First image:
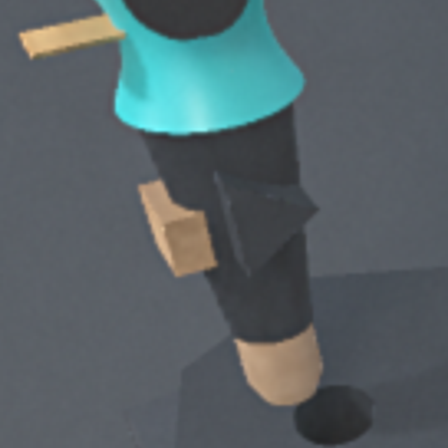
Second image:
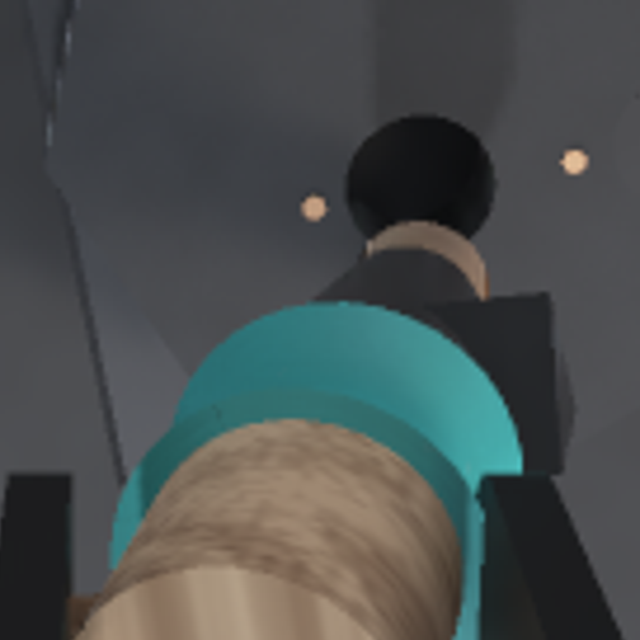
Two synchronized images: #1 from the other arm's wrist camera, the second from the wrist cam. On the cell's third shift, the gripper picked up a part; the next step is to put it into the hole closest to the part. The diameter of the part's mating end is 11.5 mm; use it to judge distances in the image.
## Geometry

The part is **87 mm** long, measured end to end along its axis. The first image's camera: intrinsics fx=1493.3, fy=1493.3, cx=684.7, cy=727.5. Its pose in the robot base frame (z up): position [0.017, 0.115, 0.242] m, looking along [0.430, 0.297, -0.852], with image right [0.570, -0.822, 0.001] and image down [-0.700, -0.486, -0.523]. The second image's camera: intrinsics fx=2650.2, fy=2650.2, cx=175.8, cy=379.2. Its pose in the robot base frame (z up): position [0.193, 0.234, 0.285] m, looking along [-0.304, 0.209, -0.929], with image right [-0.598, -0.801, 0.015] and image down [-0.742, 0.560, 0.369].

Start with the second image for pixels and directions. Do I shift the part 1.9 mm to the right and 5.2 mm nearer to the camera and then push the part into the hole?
No. Swing the part's rear end 12 degrees to the right and 6 degrees further from the camera, pivoting on its tip. Then make that move, and push it straight in.
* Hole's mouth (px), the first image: (334, 414)
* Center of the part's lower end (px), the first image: (289, 390)
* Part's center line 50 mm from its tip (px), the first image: (202, 62)
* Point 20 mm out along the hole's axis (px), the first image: (307, 320)
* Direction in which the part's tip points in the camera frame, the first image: [0.04, 0.70, 0.71]
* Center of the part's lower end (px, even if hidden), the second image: (425, 275)
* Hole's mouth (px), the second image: (420, 188)
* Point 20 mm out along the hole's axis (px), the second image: (445, 263)
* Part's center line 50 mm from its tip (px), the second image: (334, 493)
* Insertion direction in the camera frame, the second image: [-0.02, -0.37, 0.93]
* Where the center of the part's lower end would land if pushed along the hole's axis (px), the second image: (417, 248)
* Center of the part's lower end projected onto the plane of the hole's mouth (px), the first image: (300, 422)
